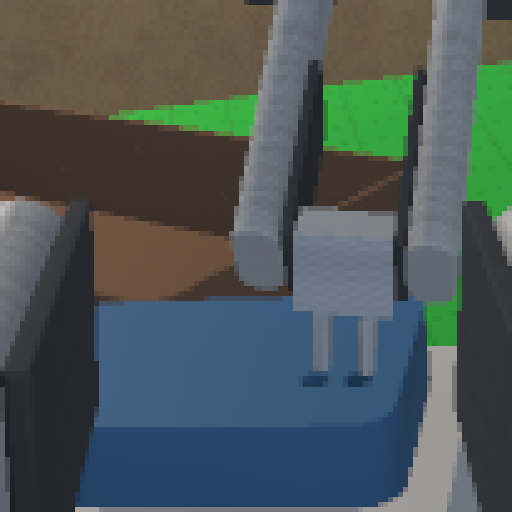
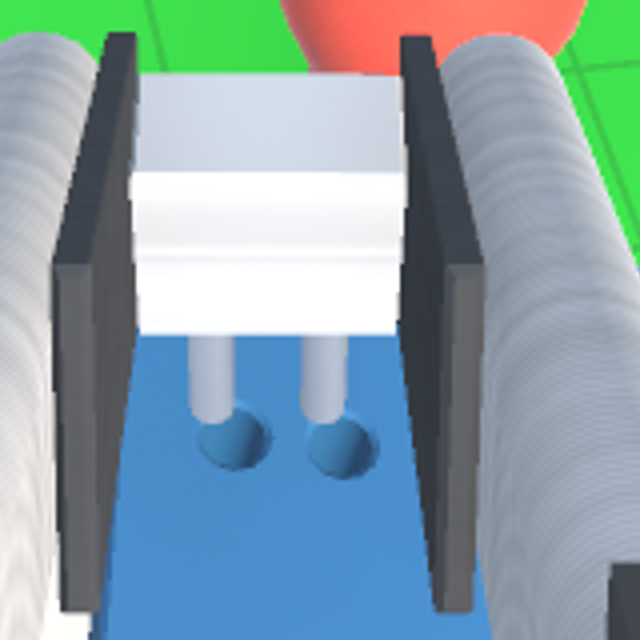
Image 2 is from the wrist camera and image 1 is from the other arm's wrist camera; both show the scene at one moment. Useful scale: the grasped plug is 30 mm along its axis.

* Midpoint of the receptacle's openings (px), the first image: [336, 379]
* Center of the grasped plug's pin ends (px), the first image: [344, 368]
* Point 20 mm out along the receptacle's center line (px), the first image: [324, 277]
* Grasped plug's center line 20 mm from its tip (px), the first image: [346, 273]
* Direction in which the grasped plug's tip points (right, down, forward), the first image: [0.00, 0.88, 0.48]
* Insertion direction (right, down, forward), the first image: [0.12, 0.94, 0.32]
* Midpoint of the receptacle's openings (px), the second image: [288, 439]
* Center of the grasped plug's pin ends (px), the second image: [267, 406]
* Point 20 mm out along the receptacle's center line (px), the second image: [333, 306]
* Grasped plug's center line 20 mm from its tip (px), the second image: [268, 226]
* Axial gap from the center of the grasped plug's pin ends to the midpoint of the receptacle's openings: 2.7 mm
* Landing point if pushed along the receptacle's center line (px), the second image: [262, 422]
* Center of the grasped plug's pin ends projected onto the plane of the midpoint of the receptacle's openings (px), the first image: [346, 382]
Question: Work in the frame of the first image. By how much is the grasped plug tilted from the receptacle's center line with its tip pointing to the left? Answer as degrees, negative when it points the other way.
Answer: 6
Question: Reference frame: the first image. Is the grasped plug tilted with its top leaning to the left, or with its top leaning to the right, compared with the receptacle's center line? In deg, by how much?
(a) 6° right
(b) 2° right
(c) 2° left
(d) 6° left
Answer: a
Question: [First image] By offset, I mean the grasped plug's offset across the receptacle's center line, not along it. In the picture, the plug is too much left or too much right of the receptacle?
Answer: Too much right
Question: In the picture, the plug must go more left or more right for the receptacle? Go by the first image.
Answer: More left
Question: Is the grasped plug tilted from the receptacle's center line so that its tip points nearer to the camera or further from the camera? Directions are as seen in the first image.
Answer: Further
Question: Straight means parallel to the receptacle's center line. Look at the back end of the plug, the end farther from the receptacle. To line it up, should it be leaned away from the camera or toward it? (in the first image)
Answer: Away
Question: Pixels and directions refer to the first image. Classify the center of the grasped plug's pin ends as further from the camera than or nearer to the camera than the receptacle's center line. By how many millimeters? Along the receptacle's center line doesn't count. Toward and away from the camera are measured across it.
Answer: Nearer, 1.5 mm
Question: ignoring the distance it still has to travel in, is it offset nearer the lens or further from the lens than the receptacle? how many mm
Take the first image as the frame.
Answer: nearer the lens, 1.5 mm
